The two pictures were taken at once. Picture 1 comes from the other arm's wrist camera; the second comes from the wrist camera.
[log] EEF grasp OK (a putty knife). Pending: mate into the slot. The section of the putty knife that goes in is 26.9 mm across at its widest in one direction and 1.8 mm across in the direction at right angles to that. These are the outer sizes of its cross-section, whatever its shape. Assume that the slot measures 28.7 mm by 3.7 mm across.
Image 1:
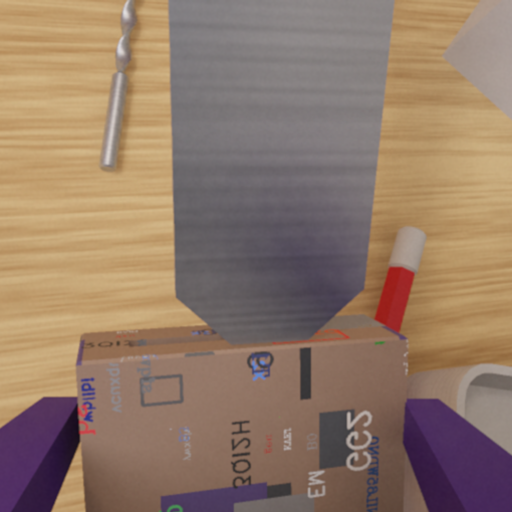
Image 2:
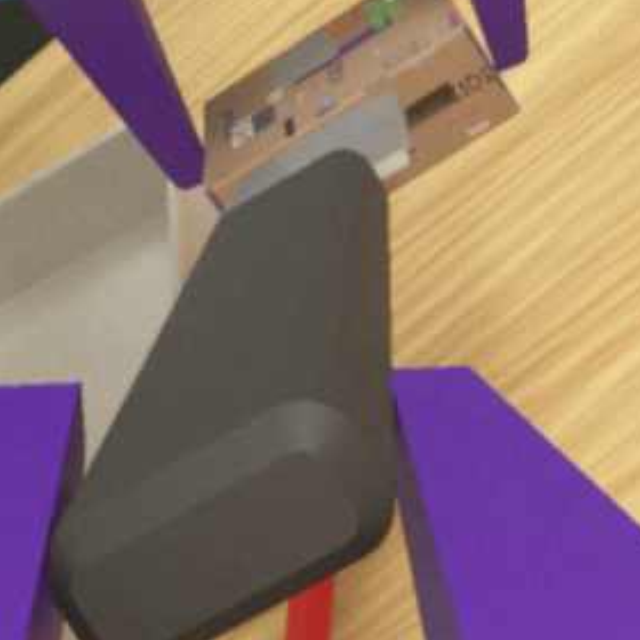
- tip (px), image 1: (269, 340)
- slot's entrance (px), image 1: (225, 336)
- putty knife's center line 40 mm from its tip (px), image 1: (282, 47)
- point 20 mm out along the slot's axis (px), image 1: (221, 204)
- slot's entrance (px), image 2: (375, 140)
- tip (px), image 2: (324, 129)
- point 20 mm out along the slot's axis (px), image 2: (391, 190)
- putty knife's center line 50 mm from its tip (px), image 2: (306, 195)
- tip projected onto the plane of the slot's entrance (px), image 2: (323, 128)
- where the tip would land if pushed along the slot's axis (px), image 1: (269, 344)
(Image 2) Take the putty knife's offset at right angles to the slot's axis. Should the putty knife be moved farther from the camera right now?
Yes
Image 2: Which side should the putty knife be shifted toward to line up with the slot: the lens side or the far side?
the far side
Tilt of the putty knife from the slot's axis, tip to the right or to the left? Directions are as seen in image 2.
right
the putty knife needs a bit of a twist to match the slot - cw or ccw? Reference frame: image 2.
ccw
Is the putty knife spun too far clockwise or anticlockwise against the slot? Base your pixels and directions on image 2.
clockwise
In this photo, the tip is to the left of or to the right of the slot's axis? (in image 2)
left
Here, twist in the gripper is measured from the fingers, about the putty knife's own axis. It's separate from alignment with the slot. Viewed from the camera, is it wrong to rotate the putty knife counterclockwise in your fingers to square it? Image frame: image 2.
Yes
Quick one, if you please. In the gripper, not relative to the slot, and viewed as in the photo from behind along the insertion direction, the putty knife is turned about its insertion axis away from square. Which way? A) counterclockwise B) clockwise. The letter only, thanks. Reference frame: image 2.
A
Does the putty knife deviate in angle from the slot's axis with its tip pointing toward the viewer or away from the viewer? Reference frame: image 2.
away
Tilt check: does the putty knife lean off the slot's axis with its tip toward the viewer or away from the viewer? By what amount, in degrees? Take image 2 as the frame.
away, 12.9°
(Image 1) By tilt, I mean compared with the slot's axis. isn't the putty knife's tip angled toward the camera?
no
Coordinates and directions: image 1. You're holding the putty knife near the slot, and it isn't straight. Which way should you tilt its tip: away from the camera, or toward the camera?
toward
